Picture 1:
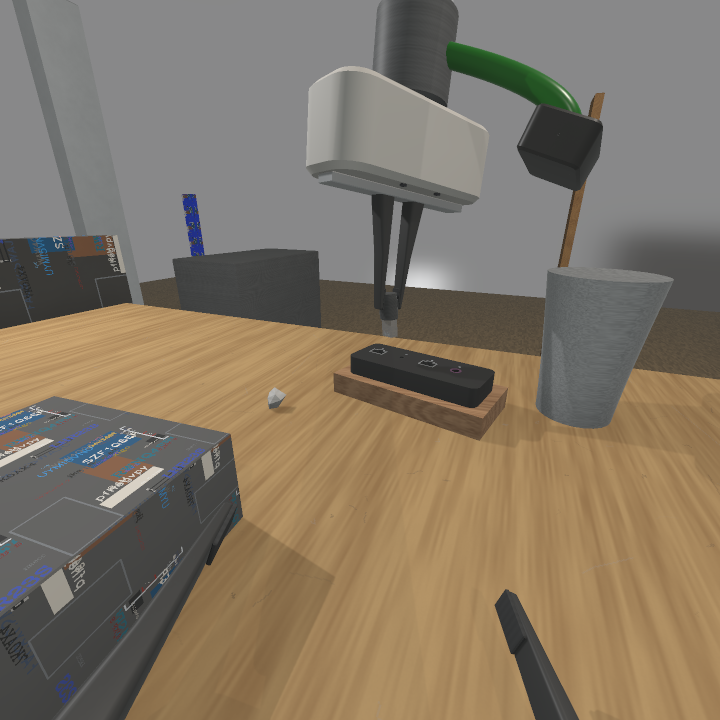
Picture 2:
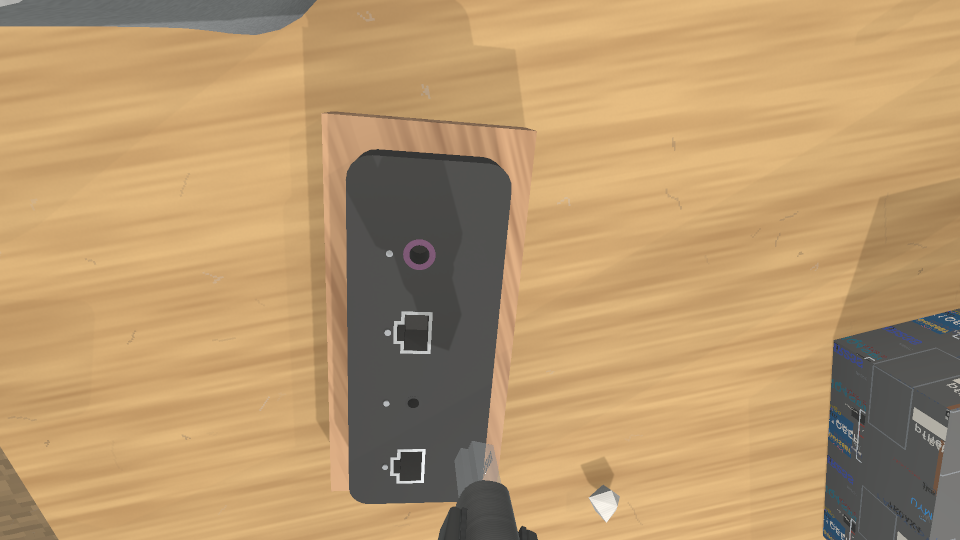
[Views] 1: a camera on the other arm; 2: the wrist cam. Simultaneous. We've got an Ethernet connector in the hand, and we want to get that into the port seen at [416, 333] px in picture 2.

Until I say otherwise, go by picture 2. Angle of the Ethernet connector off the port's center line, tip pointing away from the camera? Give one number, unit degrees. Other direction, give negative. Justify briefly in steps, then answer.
If it were straight, the Ethernet connector would be seen about 40° from end-on
It's seen about 46° from end-on
Its rear end leans 46 - 40 = 6° away from the camera, so its tip points toward the camera
=> -6
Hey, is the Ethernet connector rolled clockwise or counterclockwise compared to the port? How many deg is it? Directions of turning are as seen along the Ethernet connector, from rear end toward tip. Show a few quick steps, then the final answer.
Across its tip, its midline runs from (461, 454) to (488, 459)
Matched to the port, that would run from (460, 457) to (490, 456)
So it's rolled about 17° clockwise
=> clockwise, 17 deg
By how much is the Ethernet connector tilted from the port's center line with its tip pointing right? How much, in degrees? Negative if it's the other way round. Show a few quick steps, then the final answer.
Tip at (475, 457)
20 mm back along its center line: (484, 516)
If it were straight, that would be at (482, 511)
The difference has a component of 1.8 px right
At about 3.95 px/mm, that's 1.8 / 3.95 = 0.5 mm
Its rear end leans asin(0.5 / 20) = 1° that way, so its tip points left
=> -1
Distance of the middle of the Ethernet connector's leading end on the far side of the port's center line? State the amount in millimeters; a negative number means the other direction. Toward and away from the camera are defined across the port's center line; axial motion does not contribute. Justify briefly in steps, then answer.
Picture 2: tip at (475, 457), port at (416, 333)
Picture 1: tip at (390, 336), port at (427, 363)
Let g be the gap along the axis, d the offset away from picture 2's camera, and s the offset to the right in picture 2
s ≈ 15.1 mm
In picture 2 it looks 35.5 mm out along the axis: 0.45 g + 0.89 d - 0.1 s = 35.5
In picture 1 it looks 20.6 mm out along the axis: 0.93 g + 0.11 d - 0.34 s = 20.6
Solving: g = 24.2 mm, d = 29.3 mm
=> +29.3
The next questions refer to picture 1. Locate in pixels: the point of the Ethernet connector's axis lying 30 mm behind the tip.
(388, 300)
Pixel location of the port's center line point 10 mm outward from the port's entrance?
(428, 352)
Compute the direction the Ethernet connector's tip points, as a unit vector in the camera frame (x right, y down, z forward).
[0.07, 0.93, 0.36]
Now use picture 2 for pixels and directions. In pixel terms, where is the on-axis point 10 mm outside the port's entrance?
(415, 348)
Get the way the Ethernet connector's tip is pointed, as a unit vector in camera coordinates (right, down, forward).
[-0.15, -0.42, 0.90]
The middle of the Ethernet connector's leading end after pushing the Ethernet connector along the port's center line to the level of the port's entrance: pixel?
(468, 408)
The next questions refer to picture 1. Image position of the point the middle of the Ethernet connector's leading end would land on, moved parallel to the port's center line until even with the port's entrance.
(389, 362)
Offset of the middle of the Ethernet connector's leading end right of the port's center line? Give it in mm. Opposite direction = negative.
-32.9
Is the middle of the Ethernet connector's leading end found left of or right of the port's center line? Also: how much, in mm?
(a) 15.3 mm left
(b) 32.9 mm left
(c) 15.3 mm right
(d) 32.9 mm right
b
